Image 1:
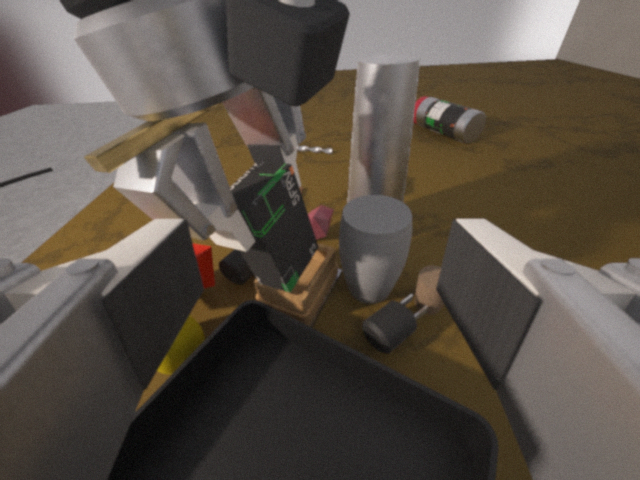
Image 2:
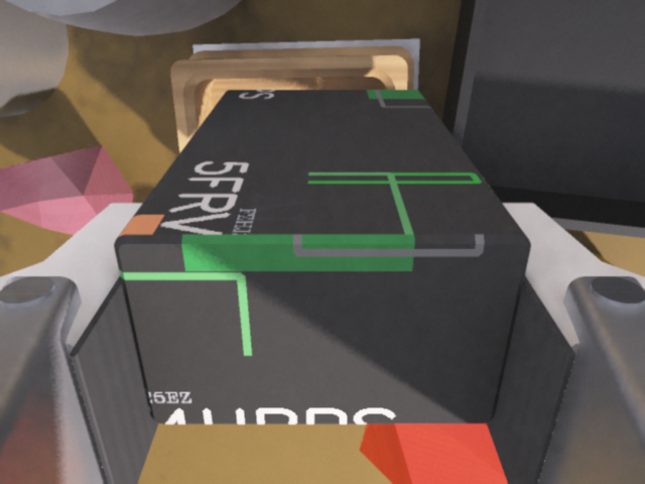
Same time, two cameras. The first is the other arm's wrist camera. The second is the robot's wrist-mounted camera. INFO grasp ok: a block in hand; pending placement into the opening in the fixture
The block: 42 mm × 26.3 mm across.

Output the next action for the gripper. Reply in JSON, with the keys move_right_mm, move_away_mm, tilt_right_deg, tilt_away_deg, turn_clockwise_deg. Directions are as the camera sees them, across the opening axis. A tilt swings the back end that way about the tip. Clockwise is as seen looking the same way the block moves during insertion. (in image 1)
{"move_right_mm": 4.7, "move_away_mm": 8.2, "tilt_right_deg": 11, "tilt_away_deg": 1, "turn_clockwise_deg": -2}
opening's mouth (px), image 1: [296, 264]
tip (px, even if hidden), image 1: [290, 264]
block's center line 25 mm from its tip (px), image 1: [278, 239]
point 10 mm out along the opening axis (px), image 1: [295, 254]
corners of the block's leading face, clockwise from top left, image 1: [289, 241], [318, 247], [290, 292], [260, 283]
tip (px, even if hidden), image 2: [322, 148]
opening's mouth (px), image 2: [289, 145]
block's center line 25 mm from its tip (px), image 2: [322, 192]
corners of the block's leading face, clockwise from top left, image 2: [227, 92], [417, 92], [408, 199], [236, 199]
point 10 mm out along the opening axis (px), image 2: [280, 153]
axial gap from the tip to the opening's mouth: 8.9 mm
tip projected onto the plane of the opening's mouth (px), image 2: [327, 141]
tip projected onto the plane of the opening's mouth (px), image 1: [291, 273]
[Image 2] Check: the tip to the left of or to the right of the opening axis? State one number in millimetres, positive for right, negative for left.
+9.4
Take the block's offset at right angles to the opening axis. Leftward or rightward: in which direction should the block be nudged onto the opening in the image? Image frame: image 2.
Leftward
